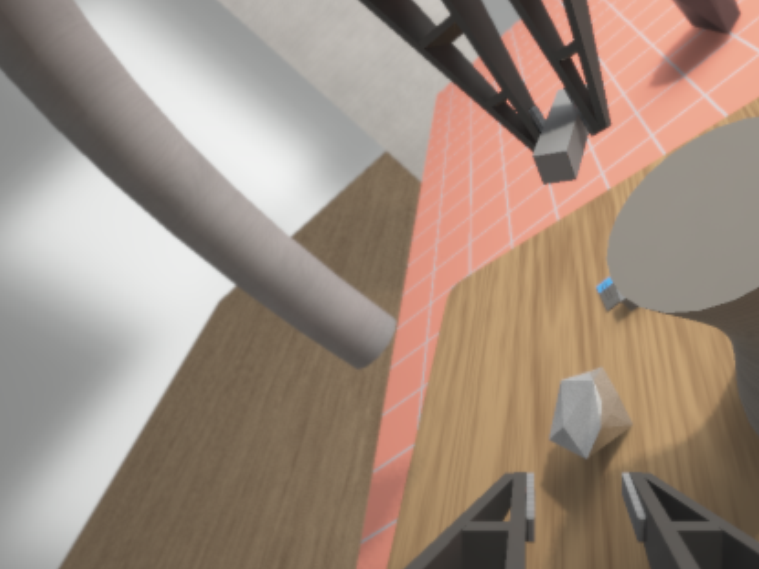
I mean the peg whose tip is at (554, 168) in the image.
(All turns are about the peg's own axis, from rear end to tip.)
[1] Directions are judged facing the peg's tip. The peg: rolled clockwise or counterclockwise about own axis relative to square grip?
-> Clockwise
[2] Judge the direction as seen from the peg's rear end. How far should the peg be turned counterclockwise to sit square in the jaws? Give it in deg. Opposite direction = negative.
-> -21.0
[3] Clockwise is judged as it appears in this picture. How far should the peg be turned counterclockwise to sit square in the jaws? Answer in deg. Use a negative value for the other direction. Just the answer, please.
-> 21.0
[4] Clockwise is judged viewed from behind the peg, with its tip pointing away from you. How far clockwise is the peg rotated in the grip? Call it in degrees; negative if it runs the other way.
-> -21.0
